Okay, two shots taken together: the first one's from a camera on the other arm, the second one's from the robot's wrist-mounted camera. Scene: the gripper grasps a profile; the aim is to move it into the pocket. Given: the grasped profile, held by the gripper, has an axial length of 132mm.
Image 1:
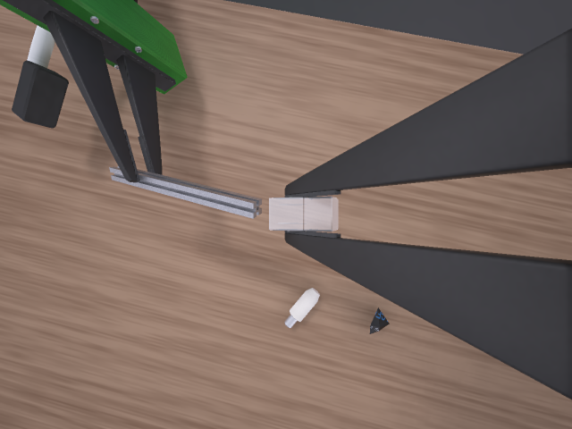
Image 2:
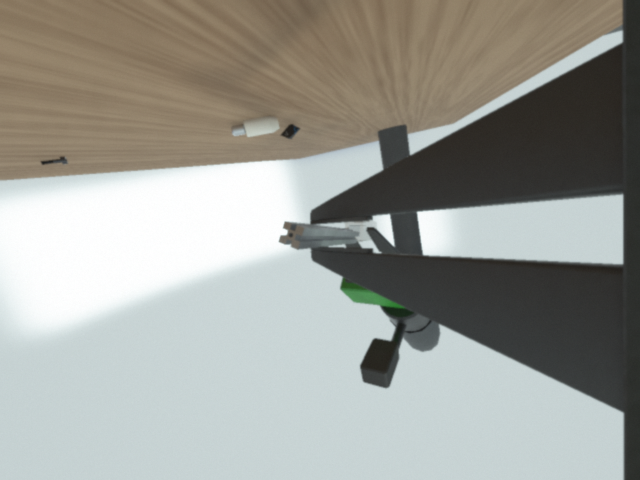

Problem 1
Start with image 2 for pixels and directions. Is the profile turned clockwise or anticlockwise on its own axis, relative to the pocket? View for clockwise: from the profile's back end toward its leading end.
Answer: clockwise
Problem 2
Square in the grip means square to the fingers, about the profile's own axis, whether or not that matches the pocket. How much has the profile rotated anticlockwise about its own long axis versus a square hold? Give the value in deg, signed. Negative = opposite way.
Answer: -20
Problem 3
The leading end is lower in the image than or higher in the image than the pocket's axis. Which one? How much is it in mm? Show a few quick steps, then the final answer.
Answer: Leading end at [352, 235], pocket at [354, 231]
Gap along the axis ≈ 10.3 mm
Pushed straight in, it lands at [357, 235]
Its miss has a component of 4.7 px toward the bottom of the picture
Scale that way ≈ 1.07 px/mm
Offset = 4.7 / 1.07 = 4.4 mm
Answer: 4.4 mm lower
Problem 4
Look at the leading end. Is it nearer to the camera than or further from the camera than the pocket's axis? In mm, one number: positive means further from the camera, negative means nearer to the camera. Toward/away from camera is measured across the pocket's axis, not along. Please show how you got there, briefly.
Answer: Image 2: leading end at [352, 235], pocket at [354, 231]
Image 1: leading end at [257, 208], pocket at [275, 214]
Let g be the gap along the axis, d the offset away from image 2's camera, and s the offset downward in image 2
s ≈ 4.4 mm
In image 2 it looks 1.1 mm out along the axis: 0.41 g + 0.91 d - 0.02 s = 1.1
In image 1 it looks 11.2 mm out along the axis: 0.91 g + 0.41 s = 11.2
Solving: g = 10.3 mm, d = -3.3 mm
Answer: -3.3
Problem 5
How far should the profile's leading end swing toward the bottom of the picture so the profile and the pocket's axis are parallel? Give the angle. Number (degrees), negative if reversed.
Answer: -1
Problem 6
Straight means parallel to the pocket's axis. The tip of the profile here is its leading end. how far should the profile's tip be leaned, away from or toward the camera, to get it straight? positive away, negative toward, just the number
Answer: -13°
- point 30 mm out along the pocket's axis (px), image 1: [234, 214]
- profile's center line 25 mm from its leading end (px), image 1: [224, 200]
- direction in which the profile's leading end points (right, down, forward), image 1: [0.91, 0.23, -0.34]
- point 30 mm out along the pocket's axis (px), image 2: [339, 231]
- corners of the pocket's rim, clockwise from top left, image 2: [348, 225], [359, 224], [359, 237], [348, 237]
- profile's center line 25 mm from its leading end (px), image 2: [346, 235]
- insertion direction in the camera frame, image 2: [0.50, -0.02, 0.87]
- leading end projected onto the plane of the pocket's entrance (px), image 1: [272, 208]
